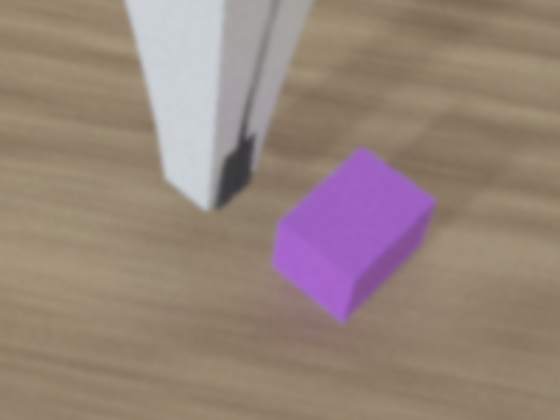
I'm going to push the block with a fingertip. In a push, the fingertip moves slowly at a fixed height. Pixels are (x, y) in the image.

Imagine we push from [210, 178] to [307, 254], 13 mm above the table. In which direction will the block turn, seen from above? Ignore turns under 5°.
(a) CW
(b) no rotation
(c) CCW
c
